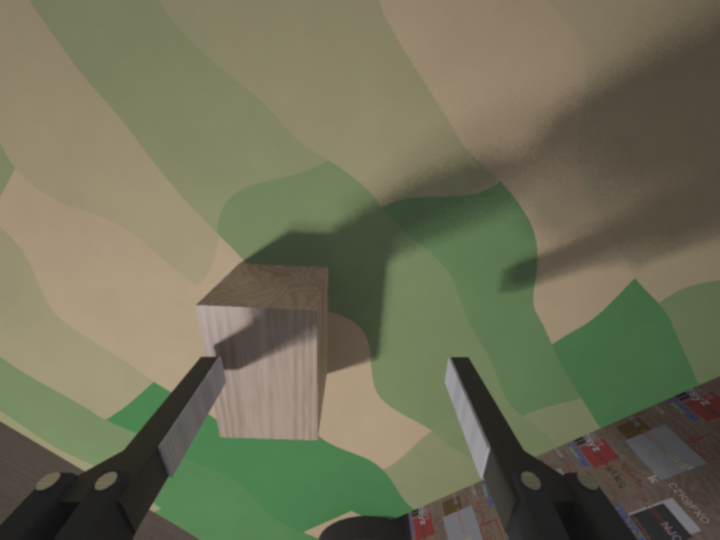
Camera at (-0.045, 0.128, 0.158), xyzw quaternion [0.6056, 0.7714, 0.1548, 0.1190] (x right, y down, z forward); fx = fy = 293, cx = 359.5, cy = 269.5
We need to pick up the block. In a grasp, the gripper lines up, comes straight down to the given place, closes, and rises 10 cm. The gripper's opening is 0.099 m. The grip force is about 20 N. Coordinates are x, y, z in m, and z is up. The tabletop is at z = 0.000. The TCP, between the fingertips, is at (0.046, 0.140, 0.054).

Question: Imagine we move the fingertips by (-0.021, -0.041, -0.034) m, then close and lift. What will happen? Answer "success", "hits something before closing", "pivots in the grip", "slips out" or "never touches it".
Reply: success
